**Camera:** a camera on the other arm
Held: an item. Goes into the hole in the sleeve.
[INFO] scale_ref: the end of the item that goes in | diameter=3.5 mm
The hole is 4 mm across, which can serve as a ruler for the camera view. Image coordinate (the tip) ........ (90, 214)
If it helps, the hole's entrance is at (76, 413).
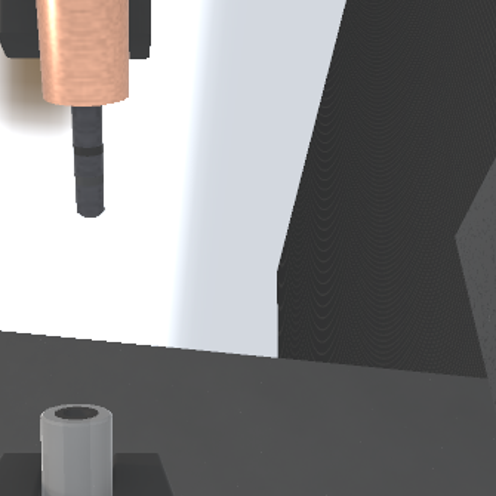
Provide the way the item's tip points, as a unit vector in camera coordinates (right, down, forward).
[0.01, 0.84, 0.54]
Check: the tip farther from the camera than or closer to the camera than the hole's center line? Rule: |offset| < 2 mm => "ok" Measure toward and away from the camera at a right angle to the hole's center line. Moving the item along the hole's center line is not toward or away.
closer
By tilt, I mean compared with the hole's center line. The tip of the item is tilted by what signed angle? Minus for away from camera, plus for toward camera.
-20.7°
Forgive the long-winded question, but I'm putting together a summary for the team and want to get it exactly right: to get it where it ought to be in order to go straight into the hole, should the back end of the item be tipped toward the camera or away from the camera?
Away
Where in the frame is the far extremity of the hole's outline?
(76, 409)
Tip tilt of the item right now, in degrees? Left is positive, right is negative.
-1.8°
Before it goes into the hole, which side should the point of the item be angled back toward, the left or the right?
It should be angled back toward the left.
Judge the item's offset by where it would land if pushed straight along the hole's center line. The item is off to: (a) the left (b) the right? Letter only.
b
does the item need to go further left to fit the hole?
yes
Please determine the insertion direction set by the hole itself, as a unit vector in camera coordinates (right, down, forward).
[0.00, 0.98, 0.21]
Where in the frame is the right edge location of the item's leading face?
(100, 214)
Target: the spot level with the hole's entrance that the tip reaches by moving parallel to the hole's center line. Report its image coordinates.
(92, 438)
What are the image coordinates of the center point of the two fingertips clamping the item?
(69, 4)
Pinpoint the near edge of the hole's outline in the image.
(76, 417)
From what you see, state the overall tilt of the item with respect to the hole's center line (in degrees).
20.8 degrees
